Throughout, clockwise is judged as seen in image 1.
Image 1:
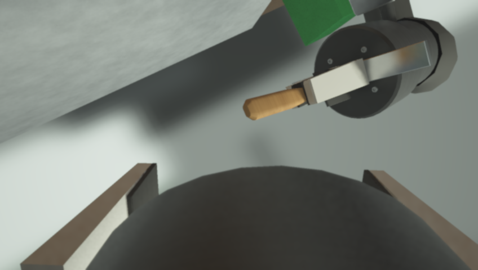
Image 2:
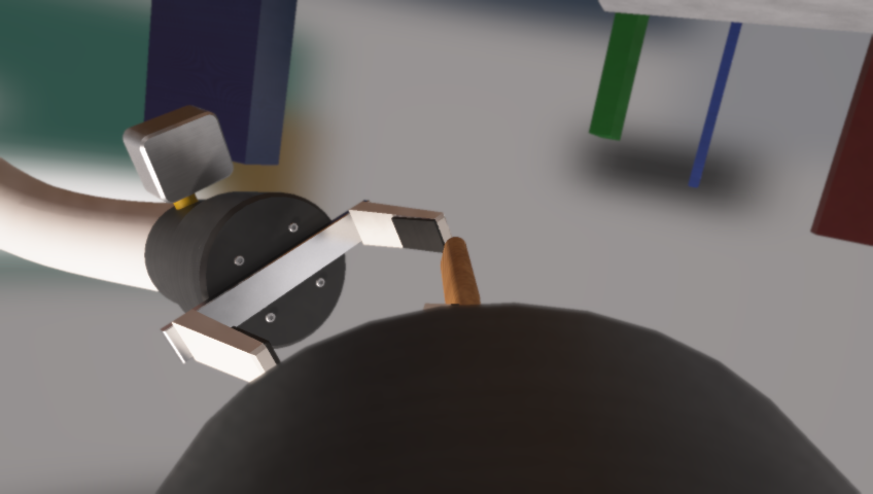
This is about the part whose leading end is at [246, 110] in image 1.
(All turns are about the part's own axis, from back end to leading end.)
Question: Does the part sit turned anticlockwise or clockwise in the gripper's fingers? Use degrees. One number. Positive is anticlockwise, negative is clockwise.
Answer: 11
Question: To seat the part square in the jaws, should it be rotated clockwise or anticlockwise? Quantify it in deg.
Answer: clockwise, 11°
